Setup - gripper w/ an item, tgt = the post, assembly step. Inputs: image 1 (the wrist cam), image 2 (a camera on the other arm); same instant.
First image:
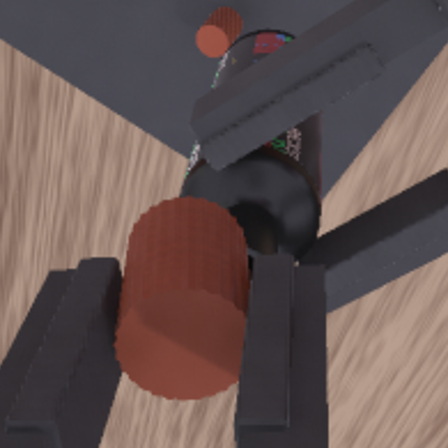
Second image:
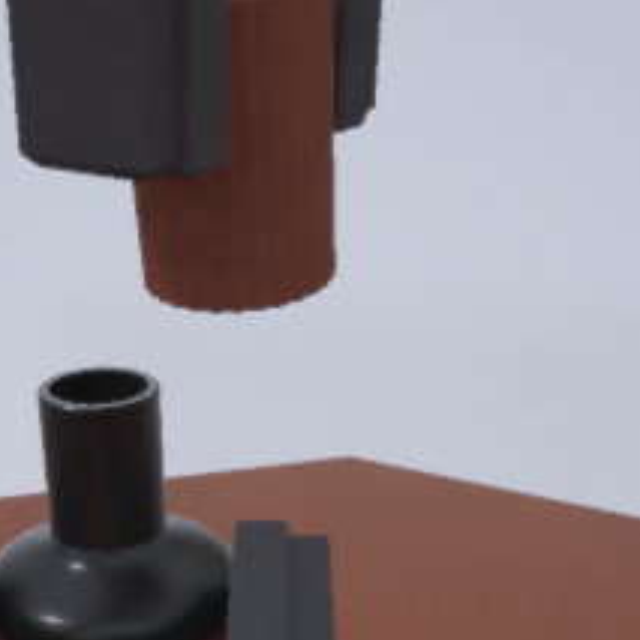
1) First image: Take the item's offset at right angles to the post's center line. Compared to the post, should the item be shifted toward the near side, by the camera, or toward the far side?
Toward the far side, 12 mm.
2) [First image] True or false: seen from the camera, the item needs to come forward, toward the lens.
False
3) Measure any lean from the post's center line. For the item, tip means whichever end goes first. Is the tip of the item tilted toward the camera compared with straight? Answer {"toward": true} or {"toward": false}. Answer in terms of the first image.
{"toward": false}
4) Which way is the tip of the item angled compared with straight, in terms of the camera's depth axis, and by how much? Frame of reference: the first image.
Away from the camera, 3°
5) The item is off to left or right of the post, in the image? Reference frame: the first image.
Left
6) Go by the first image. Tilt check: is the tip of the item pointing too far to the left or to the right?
left
